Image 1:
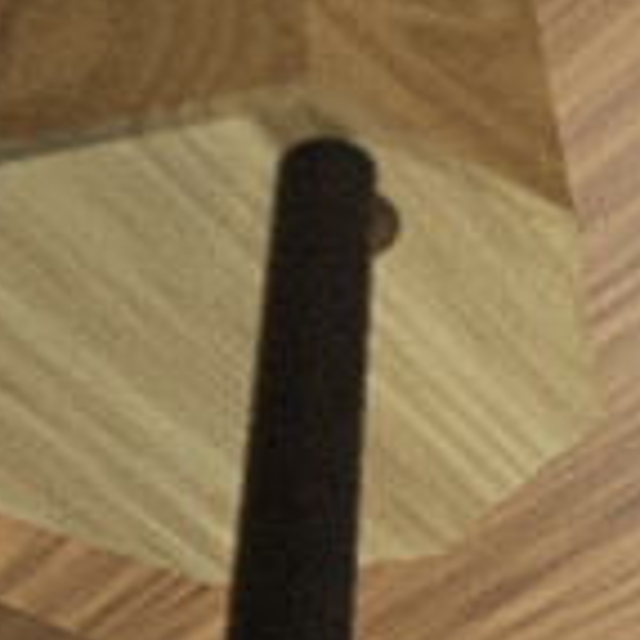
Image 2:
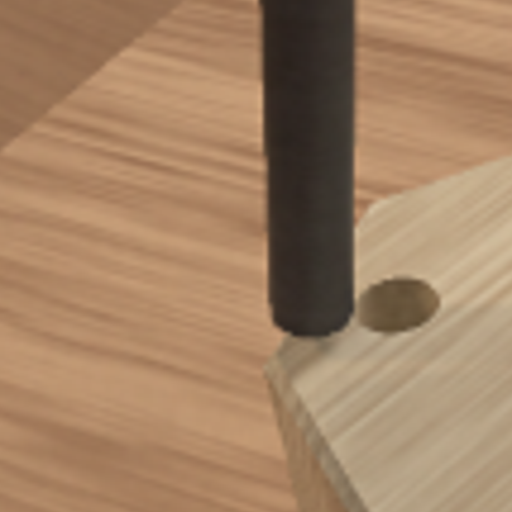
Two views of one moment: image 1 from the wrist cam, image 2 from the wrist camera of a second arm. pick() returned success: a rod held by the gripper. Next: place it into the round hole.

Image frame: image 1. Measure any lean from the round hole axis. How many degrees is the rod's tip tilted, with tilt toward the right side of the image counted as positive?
4°
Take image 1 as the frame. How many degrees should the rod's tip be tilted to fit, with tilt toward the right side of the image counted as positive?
-4°
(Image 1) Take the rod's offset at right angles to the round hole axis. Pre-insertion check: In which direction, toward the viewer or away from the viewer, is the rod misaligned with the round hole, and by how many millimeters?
Toward the viewer, 9.7 mm
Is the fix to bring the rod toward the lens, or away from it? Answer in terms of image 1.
Away from the lens, 9.7 mm.
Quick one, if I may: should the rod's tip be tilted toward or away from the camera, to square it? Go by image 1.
Away
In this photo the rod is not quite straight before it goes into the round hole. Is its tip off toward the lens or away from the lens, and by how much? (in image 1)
Toward the lens, 8°
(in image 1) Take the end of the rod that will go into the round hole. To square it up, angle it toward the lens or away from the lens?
Away from the lens
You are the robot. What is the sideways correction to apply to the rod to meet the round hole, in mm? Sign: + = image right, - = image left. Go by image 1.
+2.0 mm
